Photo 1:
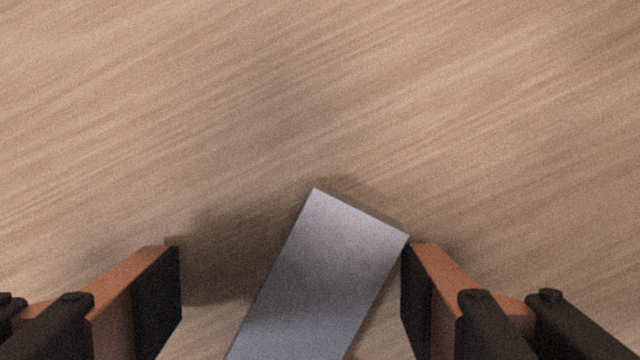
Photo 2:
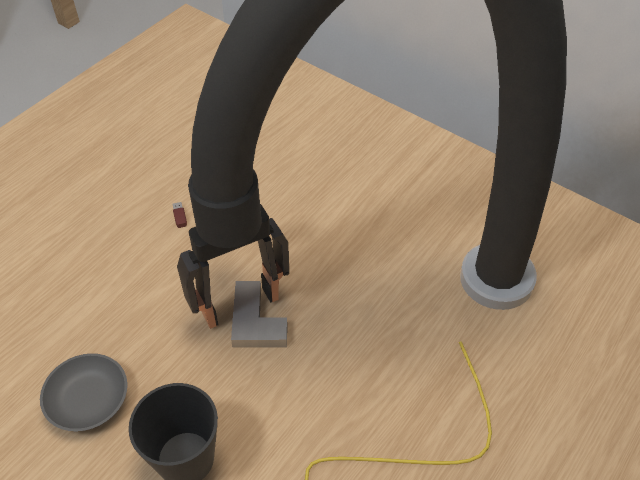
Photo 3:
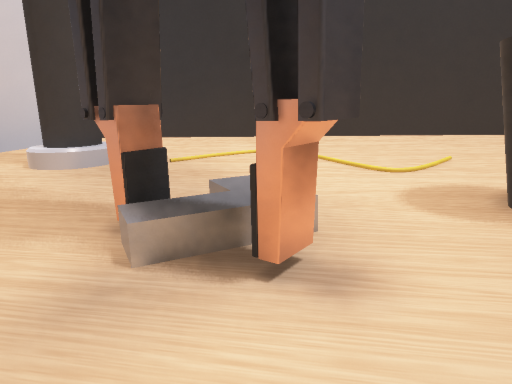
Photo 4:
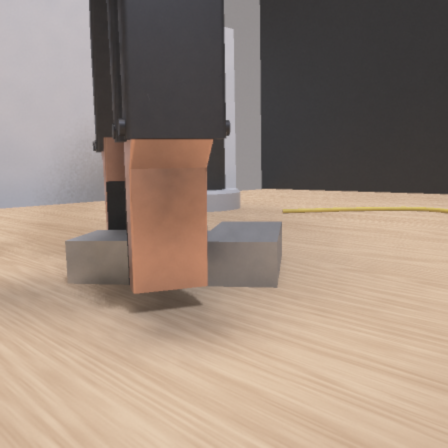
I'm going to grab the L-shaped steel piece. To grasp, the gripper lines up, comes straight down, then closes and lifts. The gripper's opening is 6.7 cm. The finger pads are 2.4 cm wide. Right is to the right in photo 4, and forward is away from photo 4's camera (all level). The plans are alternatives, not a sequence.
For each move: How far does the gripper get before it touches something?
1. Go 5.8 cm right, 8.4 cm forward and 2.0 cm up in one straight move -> About 2.1 cm
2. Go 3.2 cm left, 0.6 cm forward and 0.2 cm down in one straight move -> All the way
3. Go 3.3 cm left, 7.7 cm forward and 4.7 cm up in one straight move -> All the way
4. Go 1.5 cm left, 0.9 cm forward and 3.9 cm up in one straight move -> All the way
